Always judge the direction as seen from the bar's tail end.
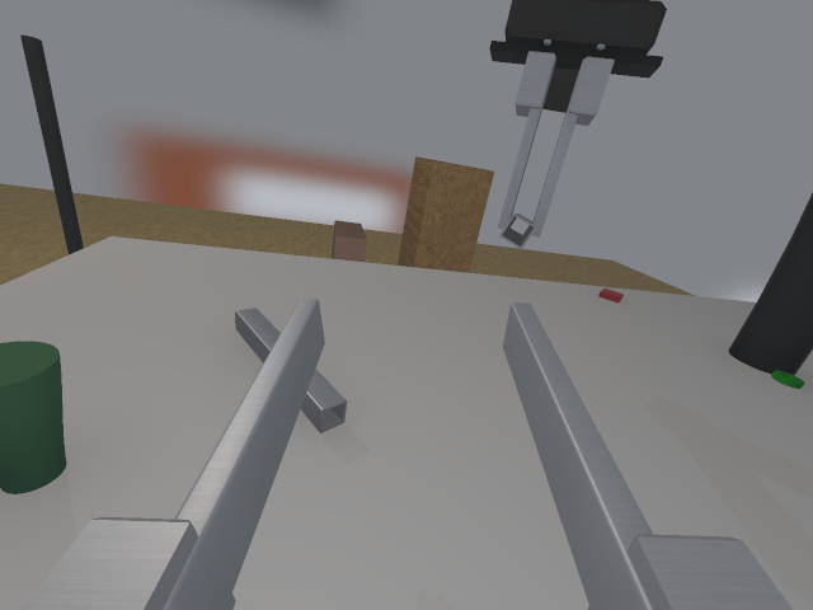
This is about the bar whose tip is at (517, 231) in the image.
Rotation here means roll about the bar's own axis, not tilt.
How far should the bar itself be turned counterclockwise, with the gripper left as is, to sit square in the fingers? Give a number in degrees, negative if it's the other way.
-17.8
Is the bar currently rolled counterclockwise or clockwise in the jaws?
counterclockwise
